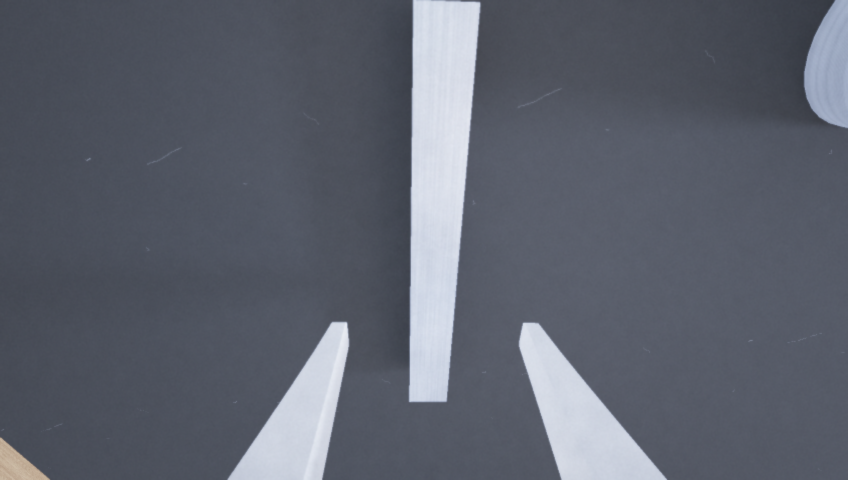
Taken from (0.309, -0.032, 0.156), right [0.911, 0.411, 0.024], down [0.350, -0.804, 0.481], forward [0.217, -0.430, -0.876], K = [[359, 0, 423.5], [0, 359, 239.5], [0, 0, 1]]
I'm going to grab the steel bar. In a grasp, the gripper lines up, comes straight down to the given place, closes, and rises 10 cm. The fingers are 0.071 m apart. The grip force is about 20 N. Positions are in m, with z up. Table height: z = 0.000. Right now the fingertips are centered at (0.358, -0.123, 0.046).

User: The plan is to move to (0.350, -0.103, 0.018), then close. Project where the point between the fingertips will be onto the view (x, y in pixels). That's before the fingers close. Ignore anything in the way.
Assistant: (435, 250)

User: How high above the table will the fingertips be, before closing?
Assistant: 0.018 m

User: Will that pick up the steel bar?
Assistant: Yes.

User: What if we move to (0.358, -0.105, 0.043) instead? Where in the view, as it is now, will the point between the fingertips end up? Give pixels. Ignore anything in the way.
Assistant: (454, 293)

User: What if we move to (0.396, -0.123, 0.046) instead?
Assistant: (513, 358)
